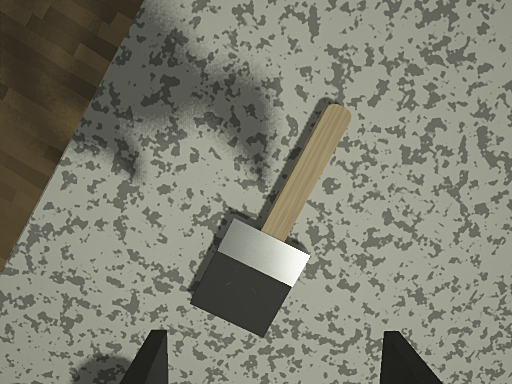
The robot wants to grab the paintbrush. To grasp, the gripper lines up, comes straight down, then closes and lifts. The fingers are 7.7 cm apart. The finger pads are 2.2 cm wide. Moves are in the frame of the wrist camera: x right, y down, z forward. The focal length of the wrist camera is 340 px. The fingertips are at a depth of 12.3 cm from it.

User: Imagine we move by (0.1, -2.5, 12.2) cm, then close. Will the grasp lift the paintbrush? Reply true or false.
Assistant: true

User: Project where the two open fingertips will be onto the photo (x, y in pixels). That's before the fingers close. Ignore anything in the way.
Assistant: (213, 239) and (320, 240)

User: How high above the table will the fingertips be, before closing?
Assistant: 0.4 cm

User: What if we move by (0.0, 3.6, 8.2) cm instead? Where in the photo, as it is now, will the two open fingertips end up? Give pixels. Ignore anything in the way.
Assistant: (203, 351) and (331, 351)

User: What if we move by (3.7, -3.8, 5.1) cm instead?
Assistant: (266, 233) and (416, 235)

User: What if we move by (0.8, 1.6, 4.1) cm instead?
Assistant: (206, 348) and (366, 349)

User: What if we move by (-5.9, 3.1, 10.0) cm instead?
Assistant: (117, 330) and (235, 331)

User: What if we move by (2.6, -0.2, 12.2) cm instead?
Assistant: (248, 271) and (355, 272)

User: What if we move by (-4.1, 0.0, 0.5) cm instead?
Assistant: (60, 351) and (266, 352)

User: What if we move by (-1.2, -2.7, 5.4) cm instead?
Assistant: (171, 255) and (320, 257)
